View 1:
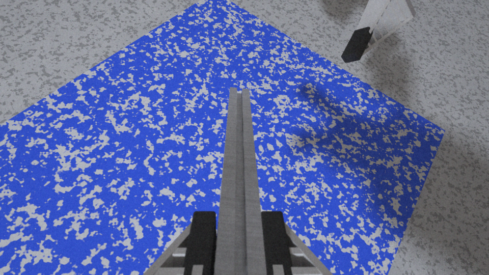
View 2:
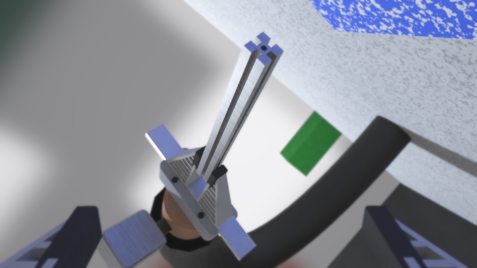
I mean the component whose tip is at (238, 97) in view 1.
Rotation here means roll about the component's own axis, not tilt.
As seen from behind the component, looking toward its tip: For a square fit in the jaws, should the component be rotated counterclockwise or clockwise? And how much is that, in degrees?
6.4° counterclockwise
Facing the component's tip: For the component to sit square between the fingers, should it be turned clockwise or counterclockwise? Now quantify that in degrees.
6.4° clockwise
